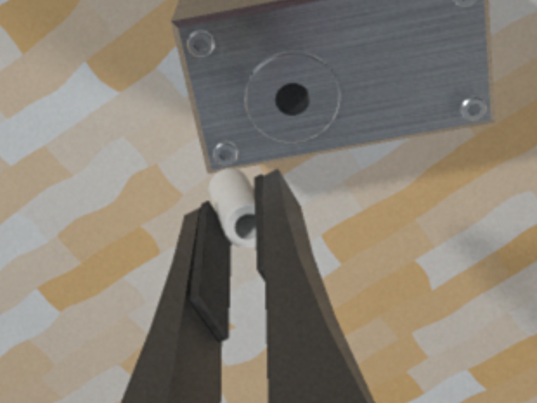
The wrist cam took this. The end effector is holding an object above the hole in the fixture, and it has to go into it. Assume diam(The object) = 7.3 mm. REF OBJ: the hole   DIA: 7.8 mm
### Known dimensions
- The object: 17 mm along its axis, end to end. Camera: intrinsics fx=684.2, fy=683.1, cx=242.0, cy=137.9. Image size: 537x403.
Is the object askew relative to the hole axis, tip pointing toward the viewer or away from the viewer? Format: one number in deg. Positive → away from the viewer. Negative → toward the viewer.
5
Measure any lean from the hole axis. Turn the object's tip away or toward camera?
toward
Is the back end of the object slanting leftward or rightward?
It slants rightward.
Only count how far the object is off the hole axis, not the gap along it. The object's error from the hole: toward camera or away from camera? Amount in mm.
Away from camera, 3.2 mm.
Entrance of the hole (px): (292, 99)
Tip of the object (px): (229, 187)
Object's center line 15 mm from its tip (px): (245, 221)
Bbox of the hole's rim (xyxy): [274, 82, 310, 115]
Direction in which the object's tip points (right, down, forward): [-0.19, -0.28, 0.94]
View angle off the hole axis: 20°
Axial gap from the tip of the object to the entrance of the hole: 33.6 mm
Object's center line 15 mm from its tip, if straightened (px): (228, 231)
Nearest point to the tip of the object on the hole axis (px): (306, 165)
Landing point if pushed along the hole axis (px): (231, 118)
